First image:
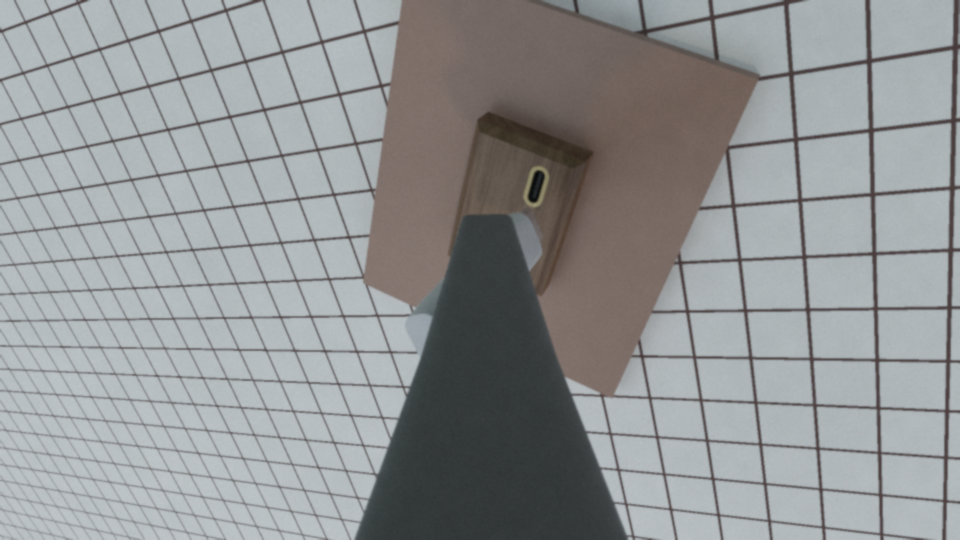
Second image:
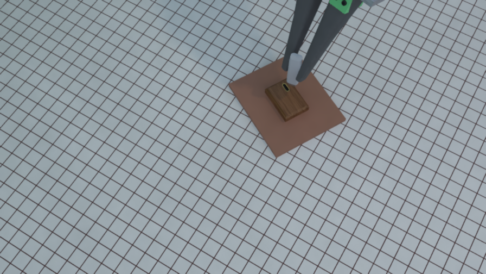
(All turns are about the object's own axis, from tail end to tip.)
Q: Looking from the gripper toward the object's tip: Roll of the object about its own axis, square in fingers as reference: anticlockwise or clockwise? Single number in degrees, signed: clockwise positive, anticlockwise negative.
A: -24.1
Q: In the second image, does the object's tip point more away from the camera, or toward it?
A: away
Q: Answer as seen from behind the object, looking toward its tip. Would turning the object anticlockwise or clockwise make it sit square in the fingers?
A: clockwise
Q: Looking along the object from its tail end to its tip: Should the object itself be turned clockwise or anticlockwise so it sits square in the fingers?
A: clockwise
